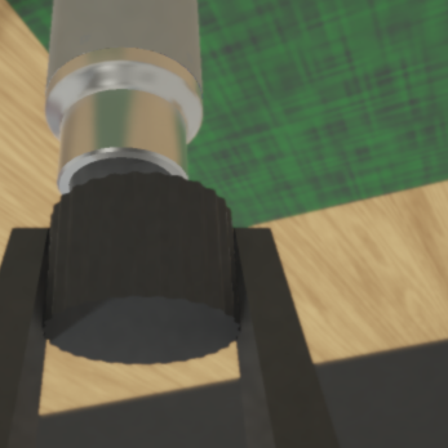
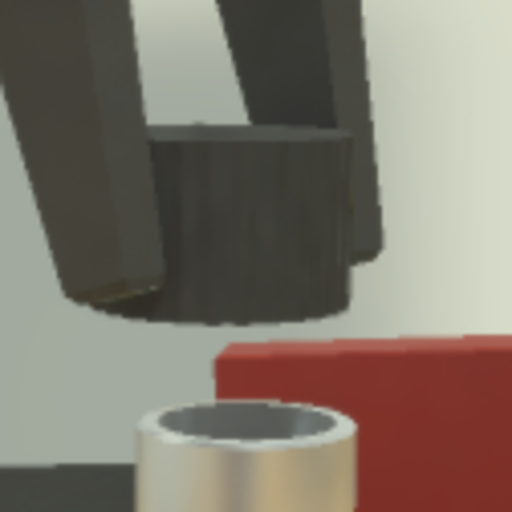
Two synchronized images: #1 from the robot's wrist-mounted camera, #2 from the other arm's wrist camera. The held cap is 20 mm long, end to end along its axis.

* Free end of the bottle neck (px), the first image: [122, 189]
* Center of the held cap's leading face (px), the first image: [141, 222]
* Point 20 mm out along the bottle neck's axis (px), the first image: [121, 284]
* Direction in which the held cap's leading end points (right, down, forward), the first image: [0.00, -0.88, 0.47]
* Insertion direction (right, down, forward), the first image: [0.00, -0.88, 0.47]
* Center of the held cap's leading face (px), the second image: [219, 304]
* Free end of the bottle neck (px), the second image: [246, 421]
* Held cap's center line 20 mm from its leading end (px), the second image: [220, 134]
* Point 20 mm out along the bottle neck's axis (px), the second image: [249, 248]
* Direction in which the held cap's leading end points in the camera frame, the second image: [-0.01, 0.98, 0.20]
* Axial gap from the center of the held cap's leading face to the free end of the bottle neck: 12.2 mm
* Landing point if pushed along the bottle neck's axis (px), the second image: [218, 406]
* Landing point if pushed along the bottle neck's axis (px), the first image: [141, 163]
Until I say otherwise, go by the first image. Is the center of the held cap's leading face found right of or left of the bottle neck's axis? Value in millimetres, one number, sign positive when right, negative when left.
3.4
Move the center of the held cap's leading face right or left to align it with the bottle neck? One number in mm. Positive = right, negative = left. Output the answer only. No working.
-3.4
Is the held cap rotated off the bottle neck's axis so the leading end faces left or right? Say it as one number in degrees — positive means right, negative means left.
0
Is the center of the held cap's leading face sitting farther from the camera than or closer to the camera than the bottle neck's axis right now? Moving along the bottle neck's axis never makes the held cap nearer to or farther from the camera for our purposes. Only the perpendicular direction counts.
Closer
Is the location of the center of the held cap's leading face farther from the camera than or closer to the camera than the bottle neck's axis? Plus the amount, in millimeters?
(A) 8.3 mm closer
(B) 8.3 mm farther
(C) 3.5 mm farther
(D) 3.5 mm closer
A
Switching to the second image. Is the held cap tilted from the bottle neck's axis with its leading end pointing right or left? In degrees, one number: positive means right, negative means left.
0
